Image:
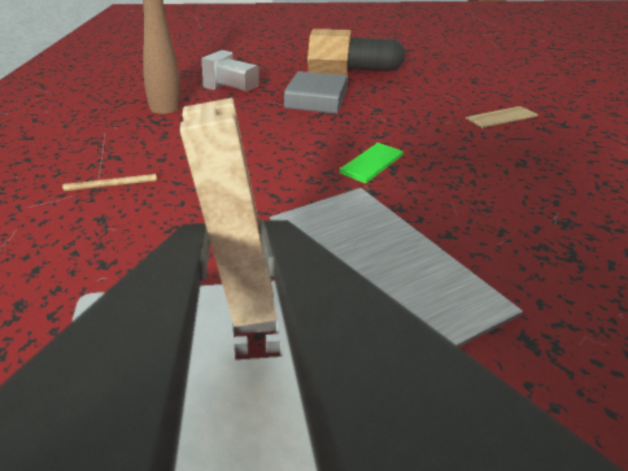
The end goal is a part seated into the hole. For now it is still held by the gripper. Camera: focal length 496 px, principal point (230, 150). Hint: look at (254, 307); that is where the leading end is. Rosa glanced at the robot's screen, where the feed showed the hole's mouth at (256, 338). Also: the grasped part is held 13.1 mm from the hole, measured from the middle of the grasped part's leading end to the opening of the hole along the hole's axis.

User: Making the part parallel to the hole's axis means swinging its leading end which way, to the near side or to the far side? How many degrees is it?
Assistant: 1° to the near side
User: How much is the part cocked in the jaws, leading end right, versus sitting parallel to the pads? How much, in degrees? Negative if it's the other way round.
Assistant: 9
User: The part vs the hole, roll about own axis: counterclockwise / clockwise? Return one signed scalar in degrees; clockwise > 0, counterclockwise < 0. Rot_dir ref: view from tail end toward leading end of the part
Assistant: 2
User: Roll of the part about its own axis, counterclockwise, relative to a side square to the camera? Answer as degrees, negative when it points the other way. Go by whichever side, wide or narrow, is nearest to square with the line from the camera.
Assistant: -7
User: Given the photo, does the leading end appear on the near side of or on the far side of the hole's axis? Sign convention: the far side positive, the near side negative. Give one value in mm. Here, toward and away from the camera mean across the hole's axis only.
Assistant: 1.0
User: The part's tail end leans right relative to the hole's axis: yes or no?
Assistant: No
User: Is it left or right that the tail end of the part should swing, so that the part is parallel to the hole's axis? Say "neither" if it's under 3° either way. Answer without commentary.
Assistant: Right
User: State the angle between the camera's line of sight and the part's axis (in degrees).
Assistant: 44
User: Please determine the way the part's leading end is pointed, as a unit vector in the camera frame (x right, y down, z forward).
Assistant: [0.19, 0.86, 0.48]
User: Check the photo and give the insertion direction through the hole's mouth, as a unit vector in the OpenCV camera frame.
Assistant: [0.04, 0.88, 0.48]
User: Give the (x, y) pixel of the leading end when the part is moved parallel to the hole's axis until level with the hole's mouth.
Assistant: (254, 336)
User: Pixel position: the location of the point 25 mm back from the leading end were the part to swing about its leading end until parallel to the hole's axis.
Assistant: (253, 246)
